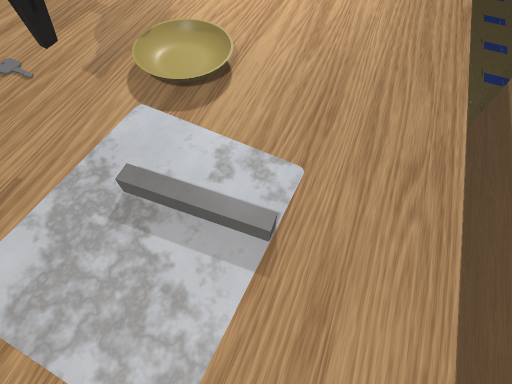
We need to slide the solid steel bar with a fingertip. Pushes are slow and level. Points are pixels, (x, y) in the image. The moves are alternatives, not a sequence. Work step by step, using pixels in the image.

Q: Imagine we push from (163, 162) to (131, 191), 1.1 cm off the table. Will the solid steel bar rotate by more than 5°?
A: Center of mass: (195, 201)
Looking along the push, its line passes 5.6 cm right of the center of mass.
Pushing on the right turns it counterclockwise.
Answer: Yes

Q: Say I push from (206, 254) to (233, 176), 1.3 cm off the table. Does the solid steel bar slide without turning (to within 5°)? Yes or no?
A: Center of mass: (195, 201)
Looking along the push, its line passes 2.6 cm right of the center of mass.
Pushing on the right turns it counterclockwise.
Answer: No

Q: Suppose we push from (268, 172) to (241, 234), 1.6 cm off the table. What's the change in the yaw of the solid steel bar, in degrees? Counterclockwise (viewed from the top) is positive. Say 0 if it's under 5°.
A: Center of mass: (195, 201)
Looking along the push, its line passes 5.3 cm left of the center of mass.
Pushing on the left turns it clockwise.
Answer: -23
